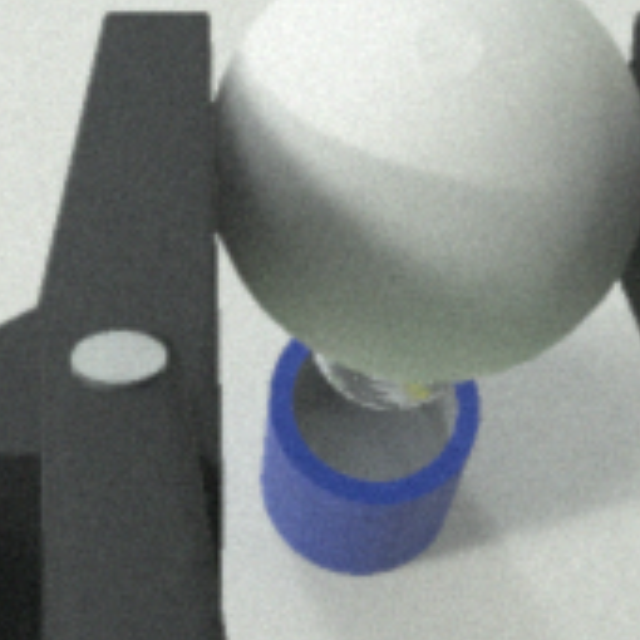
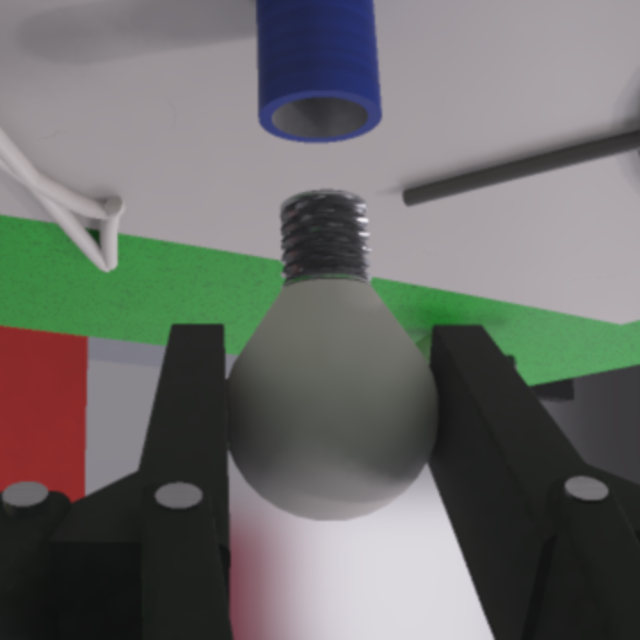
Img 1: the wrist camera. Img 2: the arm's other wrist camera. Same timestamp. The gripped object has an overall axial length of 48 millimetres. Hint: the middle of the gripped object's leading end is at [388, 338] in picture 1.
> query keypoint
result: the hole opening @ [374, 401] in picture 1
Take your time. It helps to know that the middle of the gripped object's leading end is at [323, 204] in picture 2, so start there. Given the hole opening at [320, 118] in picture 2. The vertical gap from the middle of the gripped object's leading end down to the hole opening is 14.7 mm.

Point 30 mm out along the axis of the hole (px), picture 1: [405, 265]
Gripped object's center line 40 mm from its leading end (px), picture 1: [436, 108]
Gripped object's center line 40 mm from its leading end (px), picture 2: [331, 463]
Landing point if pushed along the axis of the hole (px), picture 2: [320, 118]
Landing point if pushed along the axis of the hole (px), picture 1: [373, 399]
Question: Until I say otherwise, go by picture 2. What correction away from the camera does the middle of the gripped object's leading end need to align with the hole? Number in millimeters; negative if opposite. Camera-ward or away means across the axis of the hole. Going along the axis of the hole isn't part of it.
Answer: -0.2
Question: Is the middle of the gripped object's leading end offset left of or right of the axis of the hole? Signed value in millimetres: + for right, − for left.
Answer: 0.0
